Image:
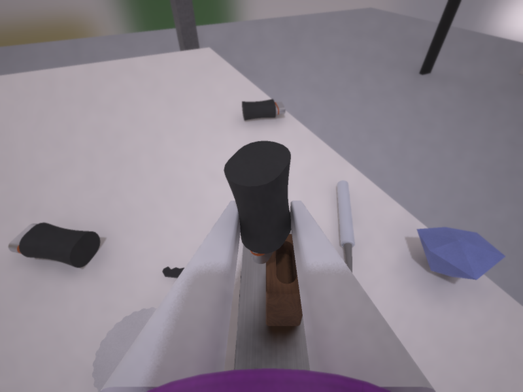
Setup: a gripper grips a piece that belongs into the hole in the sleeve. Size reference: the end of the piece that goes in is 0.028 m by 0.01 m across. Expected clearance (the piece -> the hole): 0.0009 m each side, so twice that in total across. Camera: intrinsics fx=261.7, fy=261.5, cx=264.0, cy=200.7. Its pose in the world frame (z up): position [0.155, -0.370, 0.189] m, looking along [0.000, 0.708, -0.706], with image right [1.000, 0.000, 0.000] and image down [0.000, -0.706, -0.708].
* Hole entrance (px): (285, 260)
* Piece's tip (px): (268, 244)
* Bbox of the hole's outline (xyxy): [275, 241, 296, 283]
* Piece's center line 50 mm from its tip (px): (260, 179)
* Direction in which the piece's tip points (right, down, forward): [0.08, 0.69, 0.72]
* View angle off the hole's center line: 32°
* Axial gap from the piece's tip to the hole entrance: 12.7 mm
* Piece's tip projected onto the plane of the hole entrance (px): (268, 257)

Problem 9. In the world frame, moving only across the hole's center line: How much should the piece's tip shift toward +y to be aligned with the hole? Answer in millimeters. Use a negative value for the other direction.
-2.6

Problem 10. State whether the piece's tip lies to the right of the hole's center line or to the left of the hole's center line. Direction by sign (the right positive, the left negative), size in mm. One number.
-10.5

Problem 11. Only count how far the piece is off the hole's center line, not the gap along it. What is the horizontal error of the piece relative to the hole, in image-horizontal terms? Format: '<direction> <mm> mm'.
left 10.5 mm

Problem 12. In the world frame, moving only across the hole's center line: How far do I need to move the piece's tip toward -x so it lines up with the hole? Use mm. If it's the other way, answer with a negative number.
-10.3

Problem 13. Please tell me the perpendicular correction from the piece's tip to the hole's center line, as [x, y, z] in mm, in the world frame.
[10.3, -2.6, 0.0]

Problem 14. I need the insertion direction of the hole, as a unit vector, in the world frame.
[0.00, 0.00, -1.00]

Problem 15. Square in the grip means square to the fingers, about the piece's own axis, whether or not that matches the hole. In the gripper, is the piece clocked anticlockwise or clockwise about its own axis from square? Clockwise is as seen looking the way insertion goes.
Clockwise

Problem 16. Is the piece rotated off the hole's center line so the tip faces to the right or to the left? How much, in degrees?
Right, 5°

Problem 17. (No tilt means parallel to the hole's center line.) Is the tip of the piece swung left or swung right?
It's swung right.

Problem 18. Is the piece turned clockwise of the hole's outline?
Yes.

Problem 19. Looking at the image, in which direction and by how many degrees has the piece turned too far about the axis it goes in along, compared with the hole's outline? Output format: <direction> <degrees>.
clockwise 29

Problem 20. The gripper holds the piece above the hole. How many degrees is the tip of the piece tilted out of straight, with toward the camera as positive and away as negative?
-2°

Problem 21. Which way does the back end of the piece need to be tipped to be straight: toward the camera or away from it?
The back end needs to be tipped away from the camera.

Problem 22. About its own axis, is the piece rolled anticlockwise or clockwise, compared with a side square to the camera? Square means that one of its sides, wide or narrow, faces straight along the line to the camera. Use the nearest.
Clockwise
